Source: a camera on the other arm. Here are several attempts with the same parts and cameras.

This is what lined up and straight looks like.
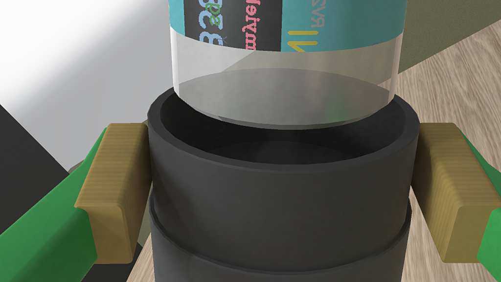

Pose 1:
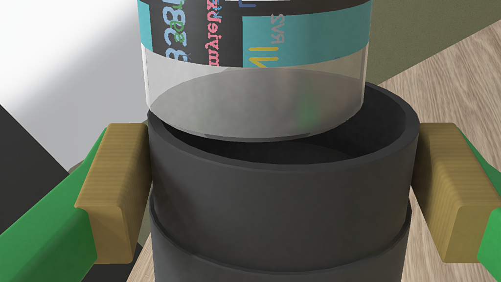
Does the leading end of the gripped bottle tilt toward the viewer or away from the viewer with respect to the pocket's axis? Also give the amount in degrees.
0.0°
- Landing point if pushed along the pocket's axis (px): [254, 105]
